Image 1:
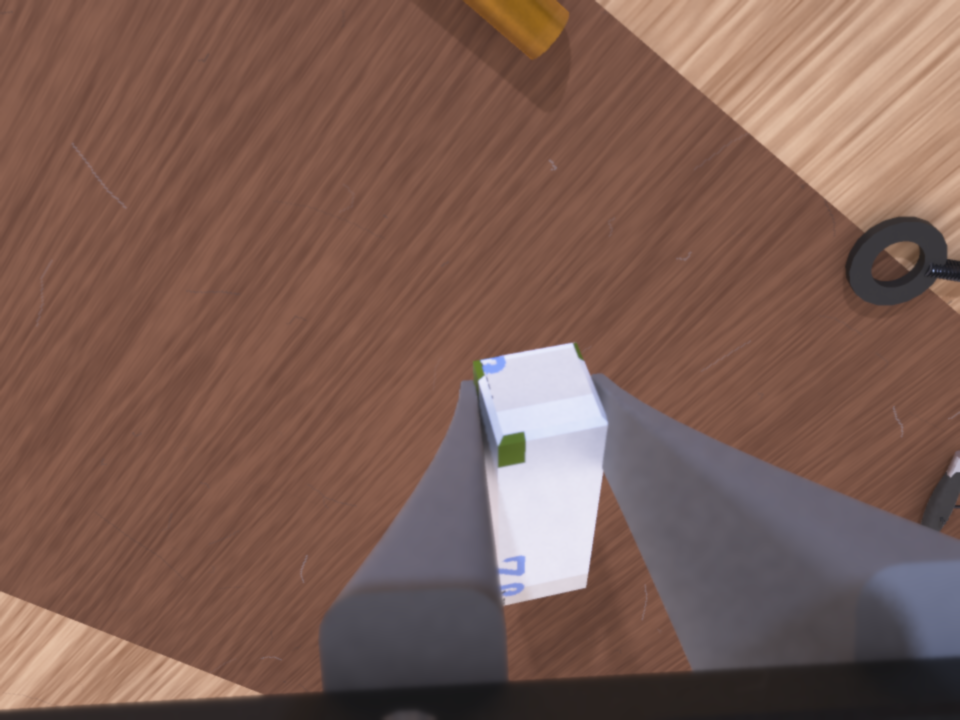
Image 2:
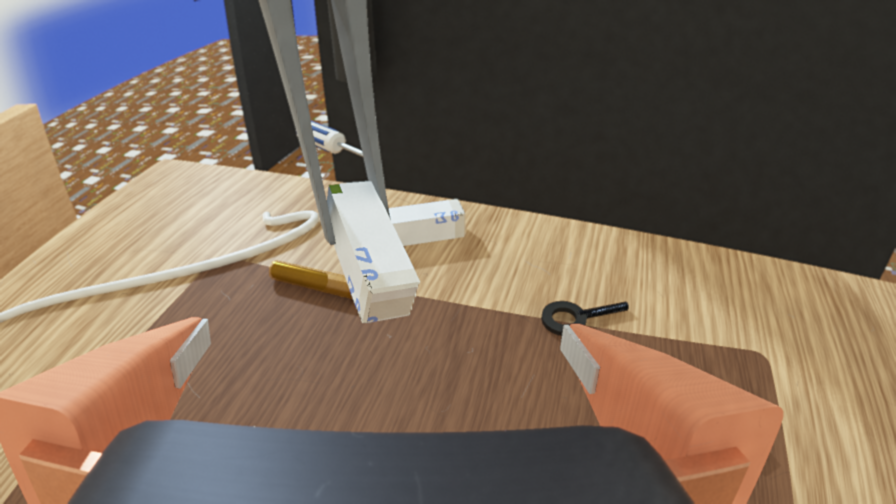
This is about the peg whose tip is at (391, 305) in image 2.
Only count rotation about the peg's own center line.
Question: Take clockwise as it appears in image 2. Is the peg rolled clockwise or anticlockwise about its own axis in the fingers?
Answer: Clockwise
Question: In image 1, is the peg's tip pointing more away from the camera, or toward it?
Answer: Away
